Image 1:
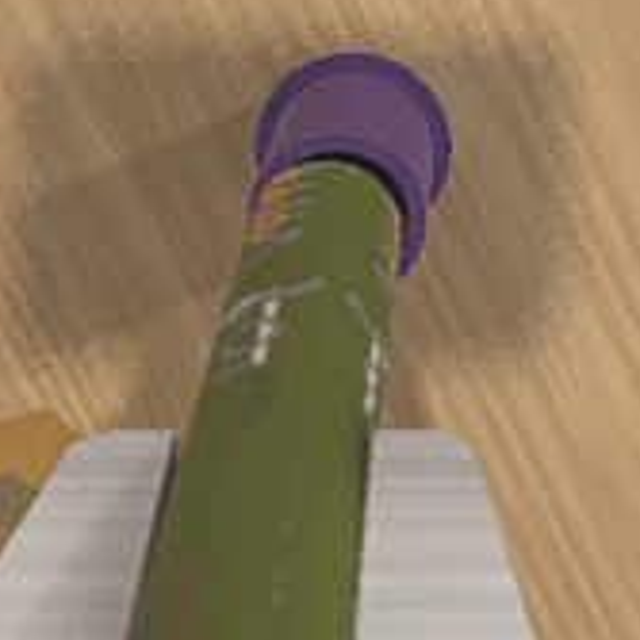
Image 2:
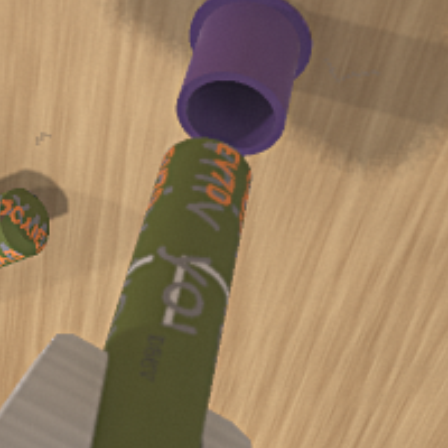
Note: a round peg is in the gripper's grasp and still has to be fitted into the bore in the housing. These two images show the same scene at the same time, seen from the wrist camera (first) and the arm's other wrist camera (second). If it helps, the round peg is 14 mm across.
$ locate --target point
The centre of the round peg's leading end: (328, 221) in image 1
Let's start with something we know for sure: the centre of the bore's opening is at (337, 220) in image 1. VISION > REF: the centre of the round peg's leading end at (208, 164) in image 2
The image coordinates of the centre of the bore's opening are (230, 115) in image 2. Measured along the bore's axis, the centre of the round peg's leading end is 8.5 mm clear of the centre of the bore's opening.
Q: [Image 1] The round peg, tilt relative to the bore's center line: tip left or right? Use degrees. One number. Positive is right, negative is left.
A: -1

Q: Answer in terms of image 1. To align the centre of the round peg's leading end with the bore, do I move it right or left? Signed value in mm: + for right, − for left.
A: 0.9

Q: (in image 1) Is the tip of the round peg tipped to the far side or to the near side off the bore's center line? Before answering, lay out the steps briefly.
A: If it were straight, the round peg would be seen about 24° from end-on
It's seen about 27° from end-on
Its tail end leans 27 - 24 = 3° to the far side, so its tip points to the near side
=> near side

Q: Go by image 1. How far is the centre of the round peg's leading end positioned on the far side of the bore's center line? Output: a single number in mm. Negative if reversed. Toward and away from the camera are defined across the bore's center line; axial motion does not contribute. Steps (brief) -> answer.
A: Image 1: tip at (328, 221), bore at (337, 220)
Image 2: tip at (208, 164), bore at (230, 115)
Let g be the gap along the axis, d the offset away from image 1's camera, and s the offset to the right in image 1
s ≈ -0.9 mm
In image 1 it looks 0.3 mm out along the axis: 0.4 g + 0.92 d + 0.01 s = 0.3
In image 2 it looks 8.1 mm out along the axis: 0.68 g - 0.59 d - 0.44 s = 8.1
Solving: g = 8.4 mm, d = -3.3 mm
=> -3.3
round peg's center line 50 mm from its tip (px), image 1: (257, 571)
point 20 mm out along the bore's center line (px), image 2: (205, 207)
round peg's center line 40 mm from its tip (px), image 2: (152, 386)
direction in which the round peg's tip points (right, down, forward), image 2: [0.12, -0.53, 0.84]
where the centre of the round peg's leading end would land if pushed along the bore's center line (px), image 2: (218, 127)
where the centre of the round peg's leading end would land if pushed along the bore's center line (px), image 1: (336, 186)

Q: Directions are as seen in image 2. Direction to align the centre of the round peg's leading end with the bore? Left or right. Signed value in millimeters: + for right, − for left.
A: 1.3

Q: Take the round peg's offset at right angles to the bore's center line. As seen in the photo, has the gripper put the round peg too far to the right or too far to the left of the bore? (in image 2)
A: It has put it too far to the left.
